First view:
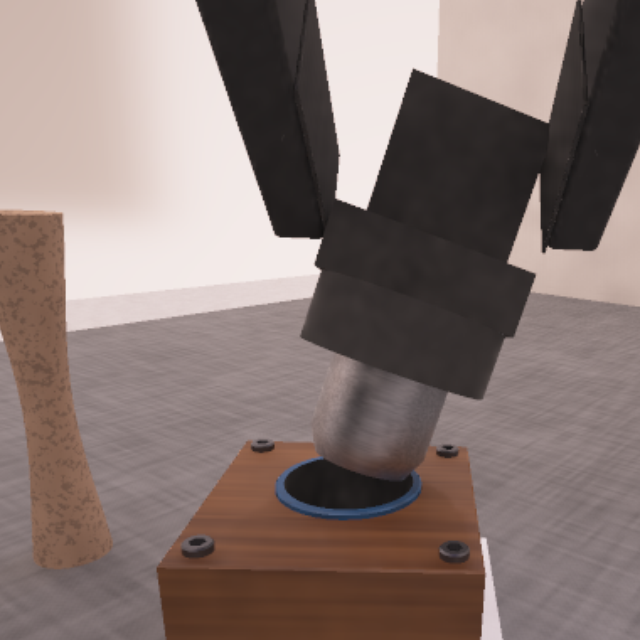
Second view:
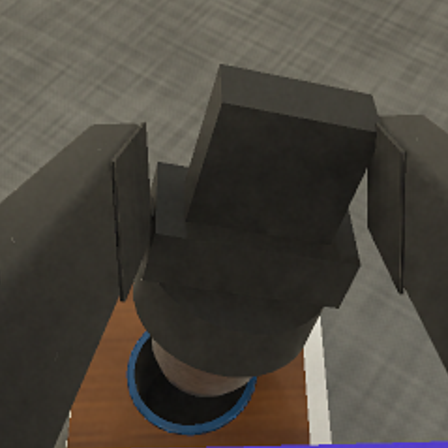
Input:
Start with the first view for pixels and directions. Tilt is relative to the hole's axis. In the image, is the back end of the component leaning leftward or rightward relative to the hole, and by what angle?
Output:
Rightward, 18.7°

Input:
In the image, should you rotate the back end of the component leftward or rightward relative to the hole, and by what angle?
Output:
Leftward, 18.7°

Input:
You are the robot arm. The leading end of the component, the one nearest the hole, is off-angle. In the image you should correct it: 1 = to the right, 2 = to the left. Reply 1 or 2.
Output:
1

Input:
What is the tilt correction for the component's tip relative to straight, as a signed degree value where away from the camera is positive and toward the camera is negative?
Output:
+10.9°

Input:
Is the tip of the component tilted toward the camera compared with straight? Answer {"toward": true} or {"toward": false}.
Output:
{"toward": true}

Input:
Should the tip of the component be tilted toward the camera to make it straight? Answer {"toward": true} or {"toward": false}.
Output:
{"toward": false}

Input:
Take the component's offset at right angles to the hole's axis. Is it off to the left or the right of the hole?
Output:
right

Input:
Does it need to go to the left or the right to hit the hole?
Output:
left
